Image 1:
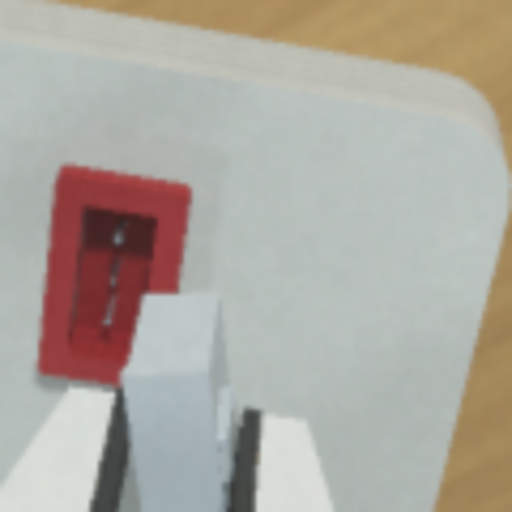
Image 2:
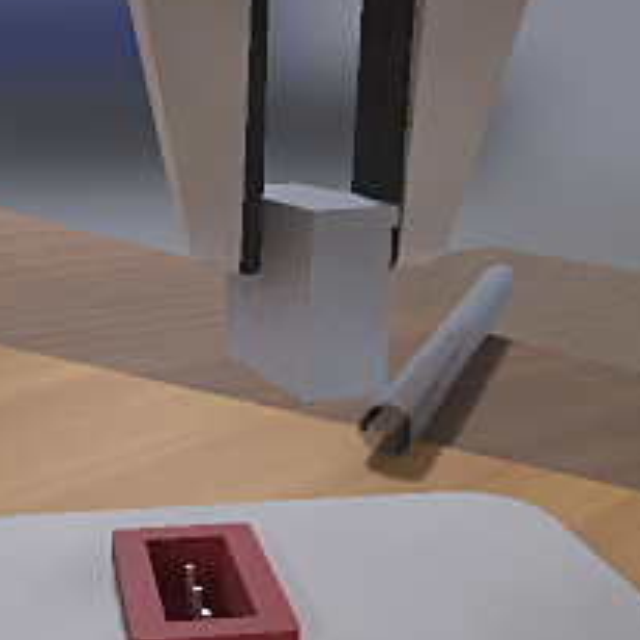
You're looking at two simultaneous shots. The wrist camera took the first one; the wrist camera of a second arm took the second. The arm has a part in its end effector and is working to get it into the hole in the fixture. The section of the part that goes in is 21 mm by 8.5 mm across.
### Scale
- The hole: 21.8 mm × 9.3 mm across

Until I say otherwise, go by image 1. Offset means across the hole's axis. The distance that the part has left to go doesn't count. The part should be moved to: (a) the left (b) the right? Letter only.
a
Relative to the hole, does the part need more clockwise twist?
Yes.
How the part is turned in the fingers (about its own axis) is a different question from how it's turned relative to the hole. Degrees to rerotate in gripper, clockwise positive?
+13°
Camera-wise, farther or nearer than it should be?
Nearer
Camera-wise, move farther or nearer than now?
Farther
